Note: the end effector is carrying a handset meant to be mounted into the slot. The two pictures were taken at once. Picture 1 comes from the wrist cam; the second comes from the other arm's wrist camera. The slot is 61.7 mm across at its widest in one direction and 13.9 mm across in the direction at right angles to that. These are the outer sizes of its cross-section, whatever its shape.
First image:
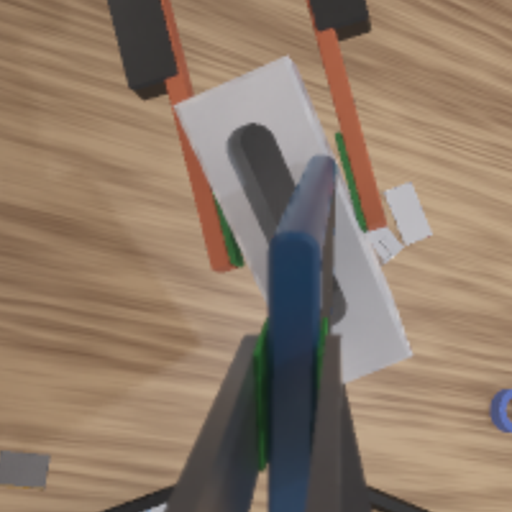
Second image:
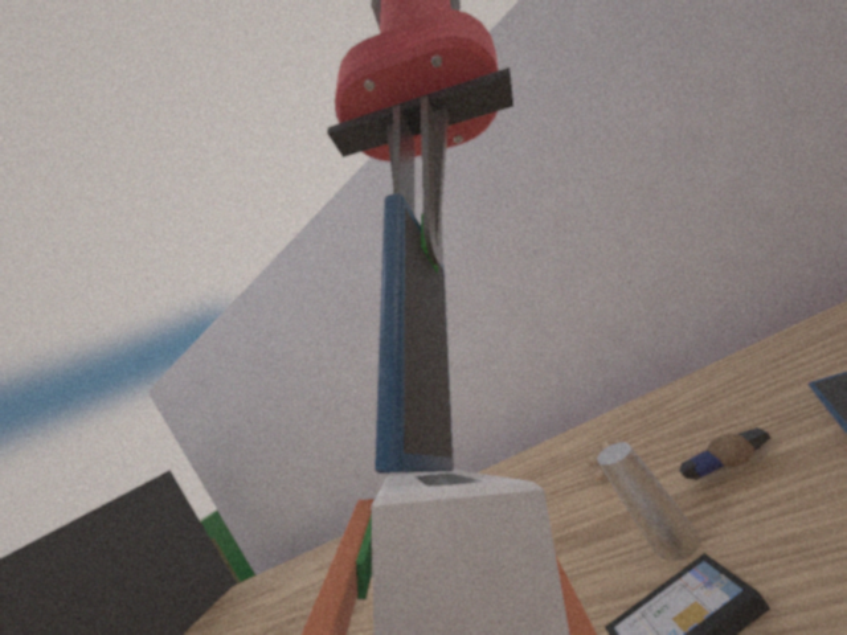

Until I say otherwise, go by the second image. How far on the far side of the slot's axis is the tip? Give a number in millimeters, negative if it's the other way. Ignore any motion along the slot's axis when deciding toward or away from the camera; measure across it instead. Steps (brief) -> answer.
Tip at [421, 472], slot at [441, 478]
Gap along the axis ≈ 1.8 mm
Pushed straight in, it lands at [421, 478]
Its miss has a component of 1.6 px farther from the camera
Scale that way ≈ 0.17 px/mm
Offset = 1.6 / 0.17 = 9.4 mm
=> 9.4
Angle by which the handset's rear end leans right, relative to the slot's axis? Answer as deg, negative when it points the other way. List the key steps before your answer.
Tip at [421, 472]
50 mm back along its center line: [419, 332]
If it were straight, that would be at [412, 331]
The difference has a component of 7.1 px right
At about 2.59 px/mm, that's 7.1 / 2.59 = 2.7 mm
Its rear end leans asin(2.7 / 50) = 3° that way, so its tip points left
=> 3
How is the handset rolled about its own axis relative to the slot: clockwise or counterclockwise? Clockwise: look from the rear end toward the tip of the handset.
clockwise
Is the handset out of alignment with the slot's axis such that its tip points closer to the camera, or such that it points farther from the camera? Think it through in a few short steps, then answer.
If it were straight, the handset would be seen about 88° from end-on
It's seen about 90° from end-on
Its rear end leans 90 - 88 = 2° farther from the camera, so its tip points closer to the camera
=> closer
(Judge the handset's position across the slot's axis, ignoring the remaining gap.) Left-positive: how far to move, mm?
-6.3 mm
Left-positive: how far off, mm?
6.3 mm
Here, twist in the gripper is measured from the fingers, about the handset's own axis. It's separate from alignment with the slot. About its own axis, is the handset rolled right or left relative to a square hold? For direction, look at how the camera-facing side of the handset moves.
left
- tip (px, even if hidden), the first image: [319, 254]
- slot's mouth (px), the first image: [288, 230]
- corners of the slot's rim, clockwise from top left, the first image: [218, 136], [265, 116], [353, 316], [309, 334]
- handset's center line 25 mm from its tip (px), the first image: [315, 279]
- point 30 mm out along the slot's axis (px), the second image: [433, 381]
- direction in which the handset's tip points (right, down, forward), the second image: [0.02, 0.92, -0.39]
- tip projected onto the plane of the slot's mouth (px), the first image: [319, 253]
